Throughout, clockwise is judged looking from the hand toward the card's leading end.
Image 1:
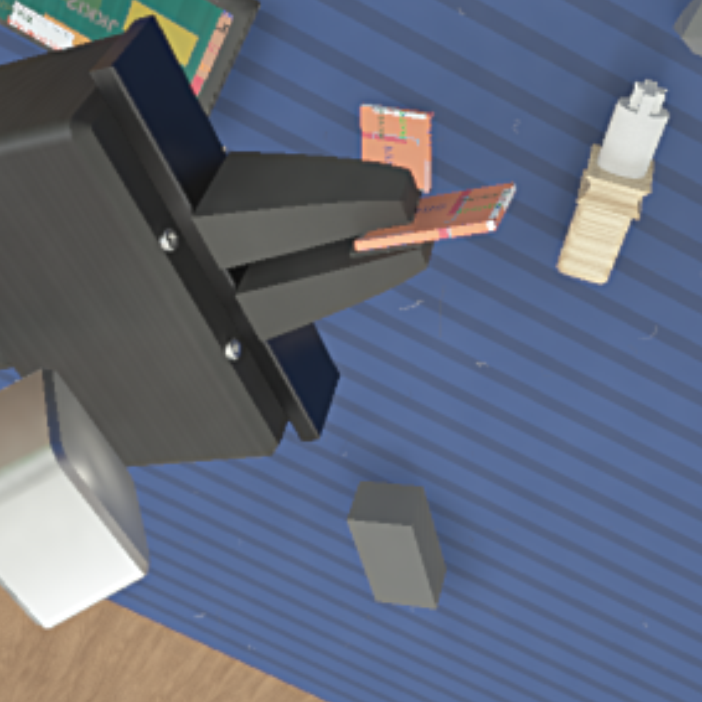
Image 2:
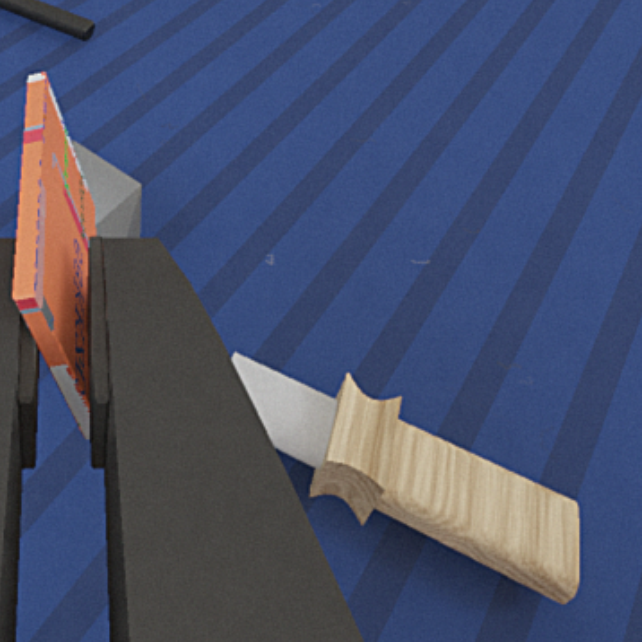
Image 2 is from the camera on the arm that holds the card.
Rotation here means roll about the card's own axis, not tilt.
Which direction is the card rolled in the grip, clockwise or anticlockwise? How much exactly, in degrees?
anticlockwise, 16°
